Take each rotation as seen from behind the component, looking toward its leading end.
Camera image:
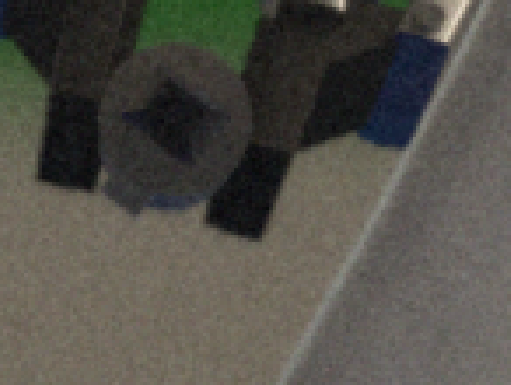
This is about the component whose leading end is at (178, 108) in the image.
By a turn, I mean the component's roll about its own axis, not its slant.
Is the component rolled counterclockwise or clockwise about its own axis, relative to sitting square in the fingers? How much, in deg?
21° counterclockwise
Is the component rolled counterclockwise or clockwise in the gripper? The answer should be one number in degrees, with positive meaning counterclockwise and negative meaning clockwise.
21
